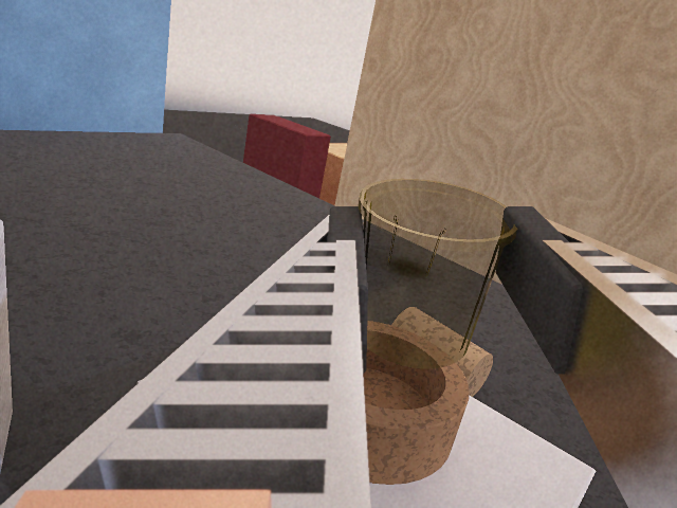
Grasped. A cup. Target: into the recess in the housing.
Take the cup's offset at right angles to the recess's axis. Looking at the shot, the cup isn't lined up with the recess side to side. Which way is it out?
Right
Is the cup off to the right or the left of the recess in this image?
The right
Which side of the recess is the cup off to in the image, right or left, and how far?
Right, 4.9 mm
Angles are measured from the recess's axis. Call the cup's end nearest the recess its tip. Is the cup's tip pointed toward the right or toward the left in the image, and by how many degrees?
Toward the right, 3.0°
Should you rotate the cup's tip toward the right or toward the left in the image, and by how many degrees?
Toward the left, 3.0°
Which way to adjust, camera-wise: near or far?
Far.
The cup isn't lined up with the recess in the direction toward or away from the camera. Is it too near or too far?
Too near
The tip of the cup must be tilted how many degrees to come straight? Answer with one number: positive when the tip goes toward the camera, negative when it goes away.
+6.1°
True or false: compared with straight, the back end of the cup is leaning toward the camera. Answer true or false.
true
